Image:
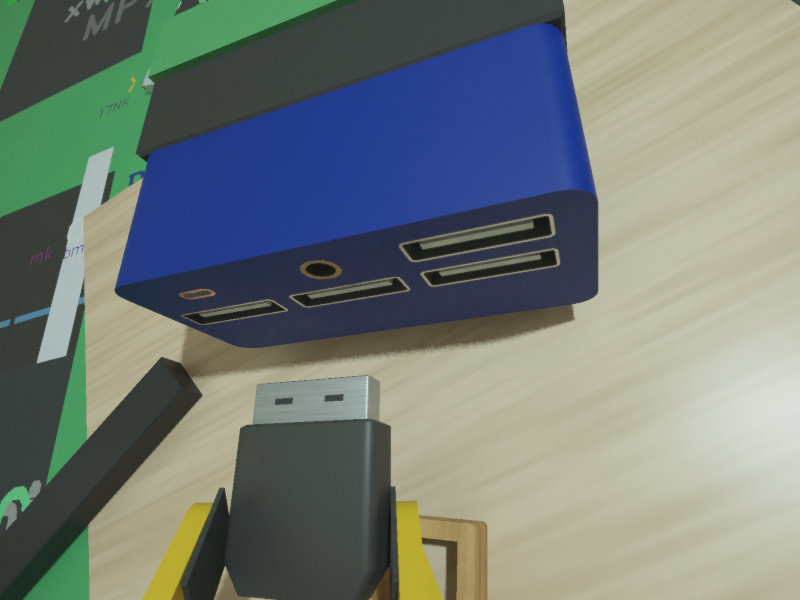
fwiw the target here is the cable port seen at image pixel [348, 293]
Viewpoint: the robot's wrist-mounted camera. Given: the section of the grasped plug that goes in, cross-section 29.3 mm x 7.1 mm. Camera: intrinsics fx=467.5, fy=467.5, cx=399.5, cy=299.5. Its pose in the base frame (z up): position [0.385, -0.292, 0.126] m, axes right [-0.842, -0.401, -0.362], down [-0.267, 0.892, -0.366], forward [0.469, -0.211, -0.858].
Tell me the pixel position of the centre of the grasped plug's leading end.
(317, 382)
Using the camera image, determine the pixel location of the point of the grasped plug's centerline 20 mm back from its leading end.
(311, 472)
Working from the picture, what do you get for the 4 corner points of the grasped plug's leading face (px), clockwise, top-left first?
(256, 383), (368, 374), (380, 381), (273, 389)
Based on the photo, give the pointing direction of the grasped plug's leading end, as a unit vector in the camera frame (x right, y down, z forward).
[0.00, -0.93, 0.37]
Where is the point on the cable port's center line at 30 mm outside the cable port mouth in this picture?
(344, 410)
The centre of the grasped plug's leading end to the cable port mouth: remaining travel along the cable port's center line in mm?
23.5 mm
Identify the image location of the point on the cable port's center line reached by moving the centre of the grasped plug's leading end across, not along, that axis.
(345, 383)
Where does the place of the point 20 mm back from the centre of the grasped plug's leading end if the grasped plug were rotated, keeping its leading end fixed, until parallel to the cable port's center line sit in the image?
(311, 472)
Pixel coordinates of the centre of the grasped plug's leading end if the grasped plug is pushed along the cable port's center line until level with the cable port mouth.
(323, 291)
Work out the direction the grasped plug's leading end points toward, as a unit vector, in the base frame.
[0.42, -0.91, 0.02]
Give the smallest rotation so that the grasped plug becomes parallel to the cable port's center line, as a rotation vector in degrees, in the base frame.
[1, 0, 1]
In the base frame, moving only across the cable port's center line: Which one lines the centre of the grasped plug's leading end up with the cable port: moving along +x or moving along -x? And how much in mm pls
5.1 mm -x
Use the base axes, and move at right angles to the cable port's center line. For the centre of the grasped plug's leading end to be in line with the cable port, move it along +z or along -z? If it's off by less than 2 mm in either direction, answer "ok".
-z
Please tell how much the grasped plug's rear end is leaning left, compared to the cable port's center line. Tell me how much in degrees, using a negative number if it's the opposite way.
0
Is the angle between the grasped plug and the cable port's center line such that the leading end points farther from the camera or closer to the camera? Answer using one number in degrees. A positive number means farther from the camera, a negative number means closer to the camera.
-1
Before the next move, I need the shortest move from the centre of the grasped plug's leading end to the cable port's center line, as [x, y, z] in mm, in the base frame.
[-5.1, -2.5, -3.1]
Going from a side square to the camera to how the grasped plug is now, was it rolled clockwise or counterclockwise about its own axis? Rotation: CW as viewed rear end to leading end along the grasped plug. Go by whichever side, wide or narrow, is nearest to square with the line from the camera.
counterclockwise
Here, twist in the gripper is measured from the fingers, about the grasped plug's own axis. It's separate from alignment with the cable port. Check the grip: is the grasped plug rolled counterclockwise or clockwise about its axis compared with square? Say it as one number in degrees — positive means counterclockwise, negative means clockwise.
+22
